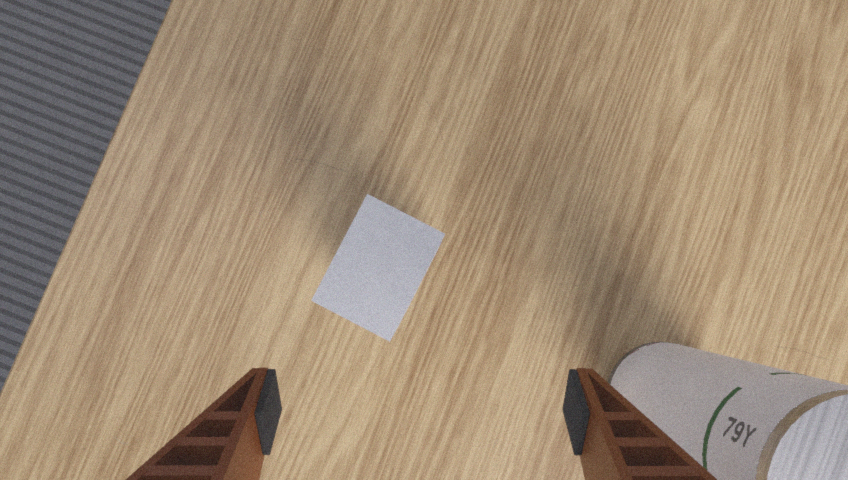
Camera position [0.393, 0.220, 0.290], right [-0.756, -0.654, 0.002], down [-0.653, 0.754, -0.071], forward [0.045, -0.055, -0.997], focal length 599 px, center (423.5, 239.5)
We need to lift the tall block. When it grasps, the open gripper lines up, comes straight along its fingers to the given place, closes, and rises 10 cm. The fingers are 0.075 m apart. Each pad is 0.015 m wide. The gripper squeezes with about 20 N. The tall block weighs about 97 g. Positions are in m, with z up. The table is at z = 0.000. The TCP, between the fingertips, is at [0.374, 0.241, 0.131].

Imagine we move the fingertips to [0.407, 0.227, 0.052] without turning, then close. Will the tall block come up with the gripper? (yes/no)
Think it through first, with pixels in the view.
Open fingertips: [289, 271] and [477, 272]
Their height above the table: 0.052 m
Way in: clear.
The fingers overlap it by 0.049 m from their tips.
Width at the pads: 0.038 m
Once gripped, the pads press on it head-on.
Weight: about 97 g
Center of mass: [387, 270]
The pads can hold that.
Answer: yes

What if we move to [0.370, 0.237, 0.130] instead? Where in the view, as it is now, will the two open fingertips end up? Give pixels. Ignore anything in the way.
[303, 388] and [587, 389]

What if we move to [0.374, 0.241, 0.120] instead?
[288, 381] and [555, 382]
